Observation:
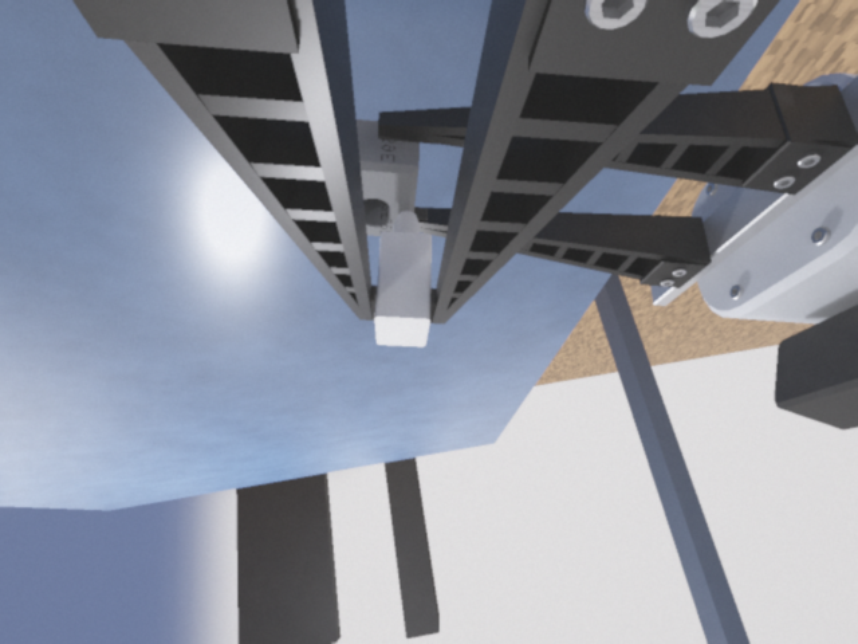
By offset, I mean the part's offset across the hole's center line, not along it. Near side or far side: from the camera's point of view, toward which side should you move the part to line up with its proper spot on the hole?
Near side

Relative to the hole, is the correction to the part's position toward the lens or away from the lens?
Toward the lens

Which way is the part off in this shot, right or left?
It's off to the right.

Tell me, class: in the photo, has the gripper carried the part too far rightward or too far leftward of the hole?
It has carried it too far rightward.

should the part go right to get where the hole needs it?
no
